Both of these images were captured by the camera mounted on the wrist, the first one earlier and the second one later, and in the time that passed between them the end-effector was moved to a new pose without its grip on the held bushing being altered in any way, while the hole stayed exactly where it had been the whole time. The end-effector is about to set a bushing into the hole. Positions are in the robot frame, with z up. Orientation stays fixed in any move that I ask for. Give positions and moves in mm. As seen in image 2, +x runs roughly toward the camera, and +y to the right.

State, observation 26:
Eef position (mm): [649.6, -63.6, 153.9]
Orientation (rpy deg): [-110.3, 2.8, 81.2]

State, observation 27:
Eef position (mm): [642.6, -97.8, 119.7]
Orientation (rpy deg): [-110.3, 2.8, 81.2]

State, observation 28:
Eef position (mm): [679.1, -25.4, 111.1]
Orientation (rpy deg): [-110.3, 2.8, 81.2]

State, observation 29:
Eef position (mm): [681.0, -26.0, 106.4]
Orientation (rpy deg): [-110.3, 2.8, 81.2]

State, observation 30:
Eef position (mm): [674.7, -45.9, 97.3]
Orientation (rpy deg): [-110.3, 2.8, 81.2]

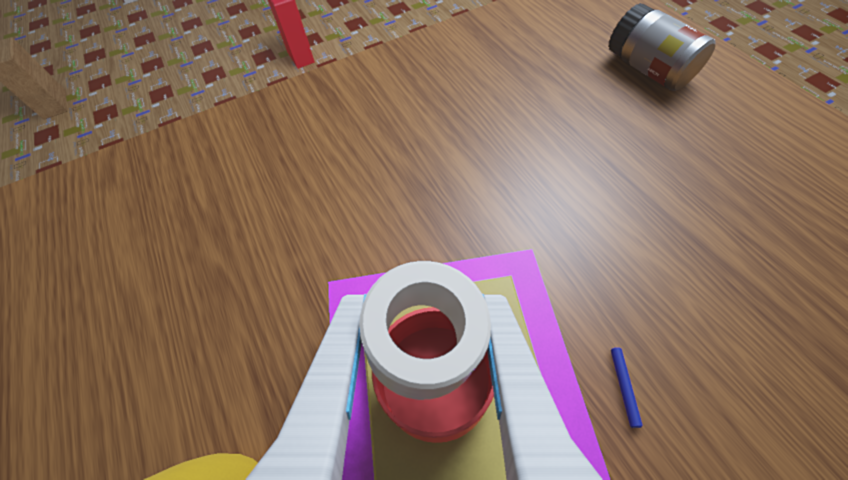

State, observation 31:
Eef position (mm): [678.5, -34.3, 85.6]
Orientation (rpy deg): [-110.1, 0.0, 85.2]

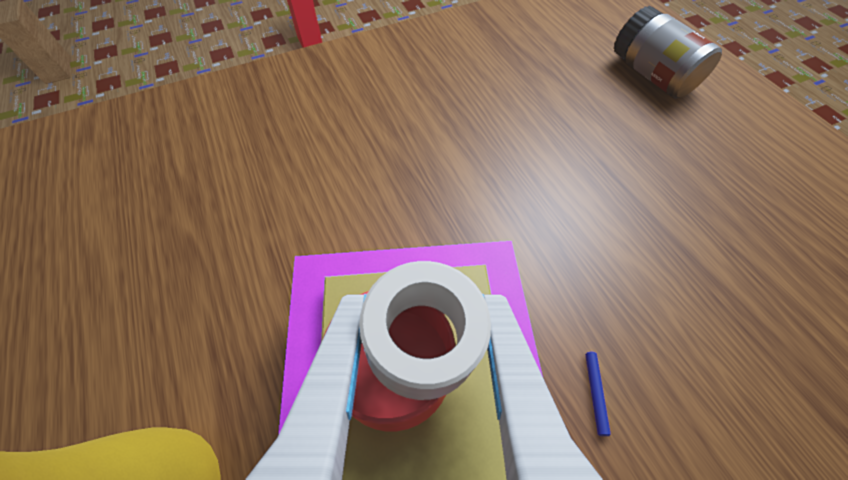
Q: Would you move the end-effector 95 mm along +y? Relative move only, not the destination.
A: [0.0, 95.0, 0.0]
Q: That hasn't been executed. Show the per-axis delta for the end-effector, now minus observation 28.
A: [-0.6, -8.9, -25.5]
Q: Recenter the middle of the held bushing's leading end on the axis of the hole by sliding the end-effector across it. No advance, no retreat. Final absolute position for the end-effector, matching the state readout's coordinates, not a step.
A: [680.5, -44.6, 85.6]
